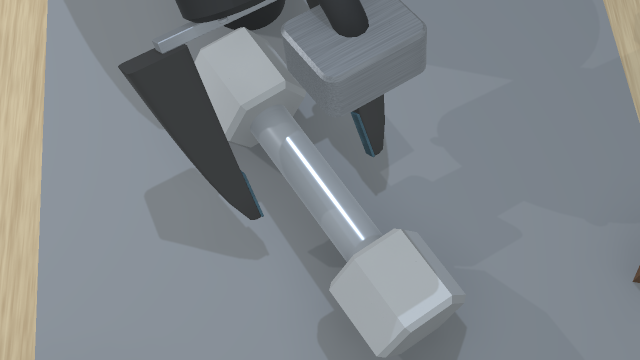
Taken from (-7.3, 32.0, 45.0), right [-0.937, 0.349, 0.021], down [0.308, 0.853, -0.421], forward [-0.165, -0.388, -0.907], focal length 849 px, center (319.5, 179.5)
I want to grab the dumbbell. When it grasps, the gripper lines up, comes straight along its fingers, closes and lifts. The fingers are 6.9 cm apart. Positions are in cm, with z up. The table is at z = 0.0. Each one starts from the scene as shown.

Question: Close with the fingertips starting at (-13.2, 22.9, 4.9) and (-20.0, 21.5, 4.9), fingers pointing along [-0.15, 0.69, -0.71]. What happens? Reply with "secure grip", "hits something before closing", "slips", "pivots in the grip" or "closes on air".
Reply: slips

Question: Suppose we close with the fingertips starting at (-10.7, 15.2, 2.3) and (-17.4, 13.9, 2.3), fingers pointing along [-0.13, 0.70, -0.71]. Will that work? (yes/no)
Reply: yes
